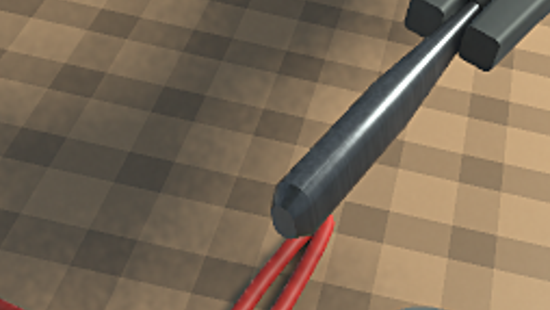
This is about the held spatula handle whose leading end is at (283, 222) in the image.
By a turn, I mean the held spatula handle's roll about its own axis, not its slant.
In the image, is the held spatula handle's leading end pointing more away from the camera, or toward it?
toward

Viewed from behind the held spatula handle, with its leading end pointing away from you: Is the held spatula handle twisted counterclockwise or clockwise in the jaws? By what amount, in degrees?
clockwise, 20°
